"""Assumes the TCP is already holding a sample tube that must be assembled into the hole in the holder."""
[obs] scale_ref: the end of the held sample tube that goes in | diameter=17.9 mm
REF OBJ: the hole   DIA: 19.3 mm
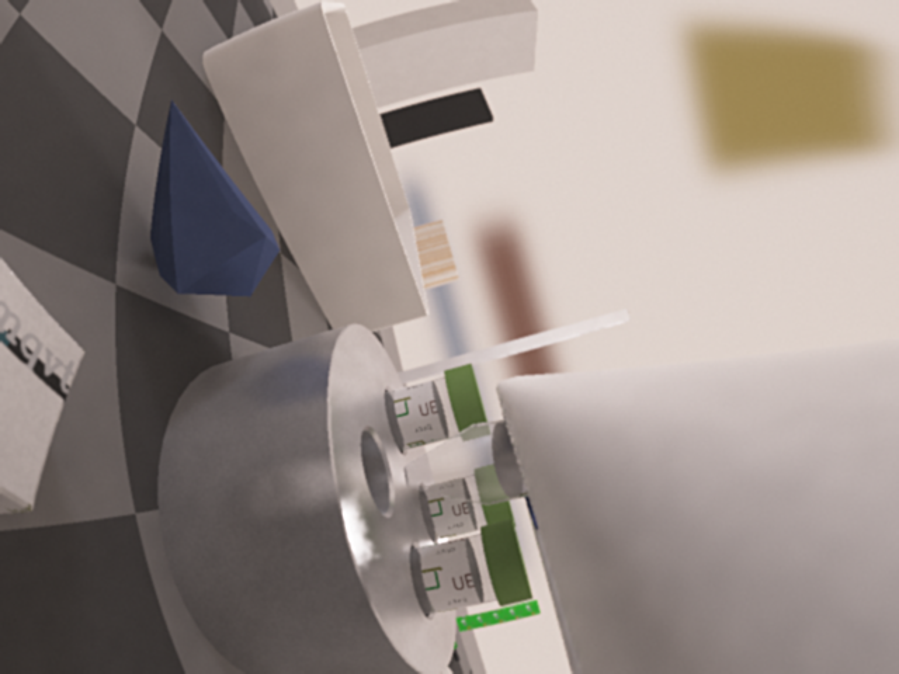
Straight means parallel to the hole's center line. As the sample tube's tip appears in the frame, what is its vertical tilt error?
Tip tilted up

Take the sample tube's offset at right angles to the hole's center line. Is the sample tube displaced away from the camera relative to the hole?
No

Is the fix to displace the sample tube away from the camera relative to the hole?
Yes

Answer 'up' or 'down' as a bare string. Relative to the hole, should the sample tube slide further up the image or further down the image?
up

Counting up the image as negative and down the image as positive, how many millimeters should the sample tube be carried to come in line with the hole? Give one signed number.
-2 mm

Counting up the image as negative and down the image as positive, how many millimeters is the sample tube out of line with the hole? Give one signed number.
+2 mm

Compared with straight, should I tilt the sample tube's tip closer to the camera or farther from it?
Farther from the camera.

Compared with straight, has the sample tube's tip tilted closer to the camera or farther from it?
Closer to the camera.

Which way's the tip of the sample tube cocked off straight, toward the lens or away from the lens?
Toward
